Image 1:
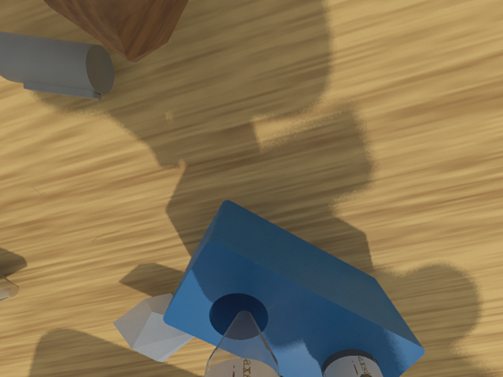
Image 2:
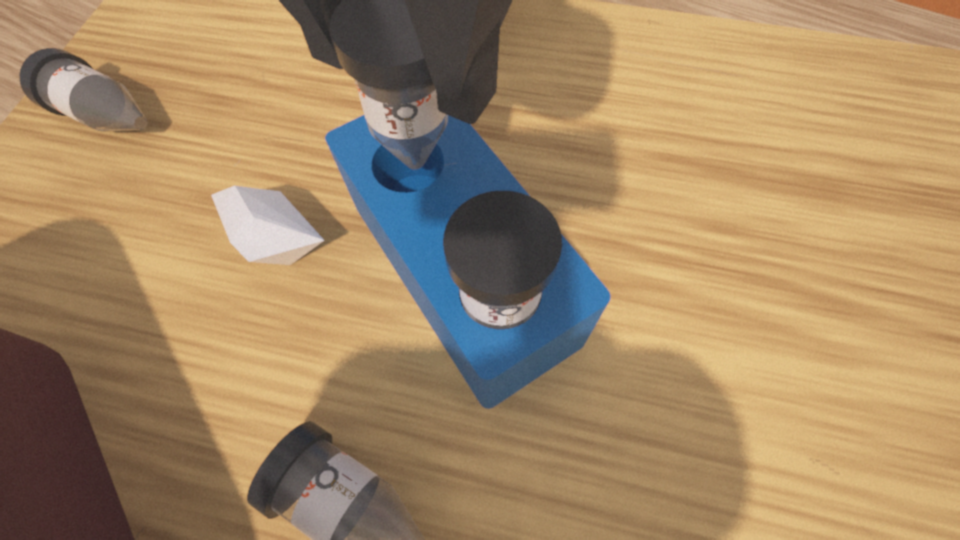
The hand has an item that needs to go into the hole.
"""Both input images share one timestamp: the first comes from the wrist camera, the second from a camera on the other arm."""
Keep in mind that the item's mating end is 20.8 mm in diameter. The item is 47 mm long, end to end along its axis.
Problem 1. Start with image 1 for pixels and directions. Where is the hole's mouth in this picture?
(238, 317)

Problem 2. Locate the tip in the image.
(244, 316)

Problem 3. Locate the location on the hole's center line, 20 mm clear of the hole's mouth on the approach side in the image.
(232, 375)

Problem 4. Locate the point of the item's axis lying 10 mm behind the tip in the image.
(243, 341)

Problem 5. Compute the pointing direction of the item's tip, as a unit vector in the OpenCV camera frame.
[0.00, -0.31, 0.95]

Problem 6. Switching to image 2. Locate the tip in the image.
(415, 162)

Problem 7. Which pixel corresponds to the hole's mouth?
(407, 162)

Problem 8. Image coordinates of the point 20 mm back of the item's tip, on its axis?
(407, 114)

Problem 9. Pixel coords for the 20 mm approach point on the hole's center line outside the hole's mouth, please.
(396, 113)

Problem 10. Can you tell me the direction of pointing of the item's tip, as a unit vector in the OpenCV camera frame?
[-0.01, 0.42, 0.91]

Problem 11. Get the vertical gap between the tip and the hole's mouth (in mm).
0

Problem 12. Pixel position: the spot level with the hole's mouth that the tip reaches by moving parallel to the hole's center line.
(415, 162)

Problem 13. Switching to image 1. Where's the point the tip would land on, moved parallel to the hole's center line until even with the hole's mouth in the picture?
(244, 315)

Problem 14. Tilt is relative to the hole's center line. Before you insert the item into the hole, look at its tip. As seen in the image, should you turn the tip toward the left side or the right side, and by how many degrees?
The right side, 2.0 degrees

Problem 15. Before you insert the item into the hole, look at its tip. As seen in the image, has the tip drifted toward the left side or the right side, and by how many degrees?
The left side, 2.0 degrees

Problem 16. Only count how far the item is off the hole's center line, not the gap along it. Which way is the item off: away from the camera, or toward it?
toward

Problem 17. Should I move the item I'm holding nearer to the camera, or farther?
I should move it farther.

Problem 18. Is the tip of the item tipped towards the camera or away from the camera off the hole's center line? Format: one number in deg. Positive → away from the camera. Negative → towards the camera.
0.2
